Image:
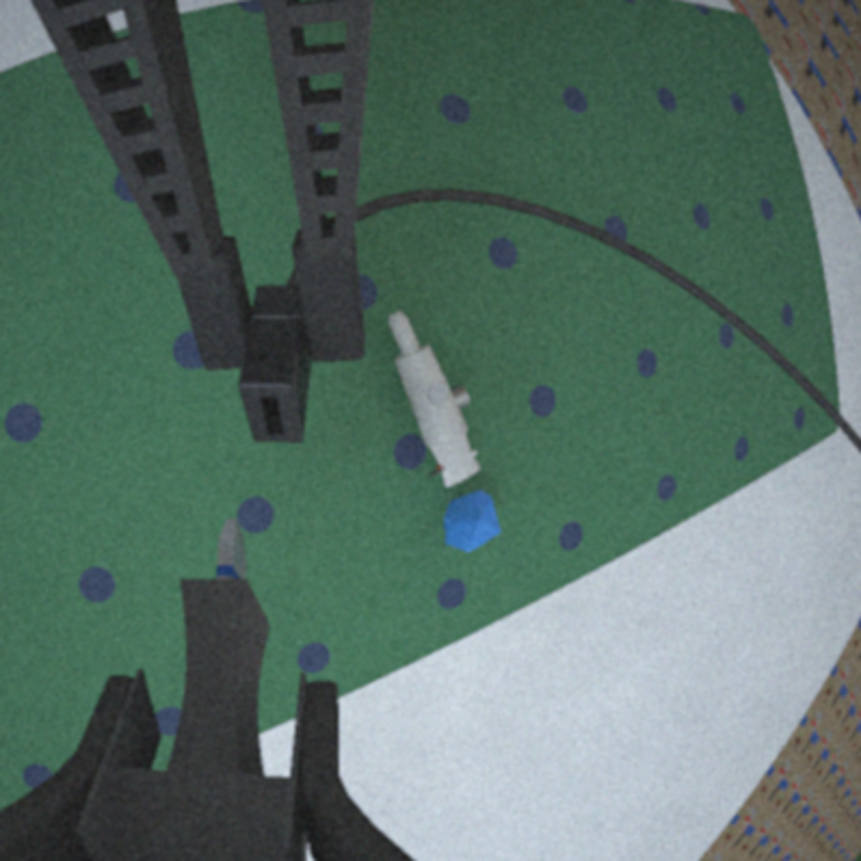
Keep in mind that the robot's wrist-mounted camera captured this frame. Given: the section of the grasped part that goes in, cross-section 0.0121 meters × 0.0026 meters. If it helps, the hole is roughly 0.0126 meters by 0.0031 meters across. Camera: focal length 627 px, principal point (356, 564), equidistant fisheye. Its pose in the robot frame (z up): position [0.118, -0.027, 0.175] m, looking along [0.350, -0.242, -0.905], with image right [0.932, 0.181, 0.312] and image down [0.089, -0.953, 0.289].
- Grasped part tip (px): (235, 527)
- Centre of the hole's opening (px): (272, 416)
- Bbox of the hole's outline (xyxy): [259, 397, 284, 435]
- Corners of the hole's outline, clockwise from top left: (259, 397), (277, 397), (284, 435), (268, 434)
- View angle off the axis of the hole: 58°
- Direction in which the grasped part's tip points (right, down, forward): [0.00, -0.93, 0.36]
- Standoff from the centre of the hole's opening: 19.3 mm
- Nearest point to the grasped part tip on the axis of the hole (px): (260, 515)
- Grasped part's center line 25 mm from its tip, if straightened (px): (220, 668)
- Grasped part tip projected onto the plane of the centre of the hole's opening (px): (248, 433)
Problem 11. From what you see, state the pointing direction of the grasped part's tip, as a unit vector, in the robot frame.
[0.04, 0.80, -0.59]
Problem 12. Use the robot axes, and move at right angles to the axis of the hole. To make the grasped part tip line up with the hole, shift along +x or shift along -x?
+x
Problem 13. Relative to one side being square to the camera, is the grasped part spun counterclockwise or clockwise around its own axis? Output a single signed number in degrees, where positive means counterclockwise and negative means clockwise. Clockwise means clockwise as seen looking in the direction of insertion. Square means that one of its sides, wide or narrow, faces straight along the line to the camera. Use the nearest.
12
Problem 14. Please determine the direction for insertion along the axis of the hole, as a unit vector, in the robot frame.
[0.07, 0.83, -0.55]
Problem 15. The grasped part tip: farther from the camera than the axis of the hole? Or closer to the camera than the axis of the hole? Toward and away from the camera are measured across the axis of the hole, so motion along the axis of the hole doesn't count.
Farther
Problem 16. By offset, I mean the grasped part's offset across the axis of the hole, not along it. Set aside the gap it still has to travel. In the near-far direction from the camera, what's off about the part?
It's too far from the camera.
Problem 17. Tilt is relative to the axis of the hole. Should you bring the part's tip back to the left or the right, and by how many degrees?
The right, 2°
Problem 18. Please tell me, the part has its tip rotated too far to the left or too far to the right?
Too far to the left.
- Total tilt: 3°
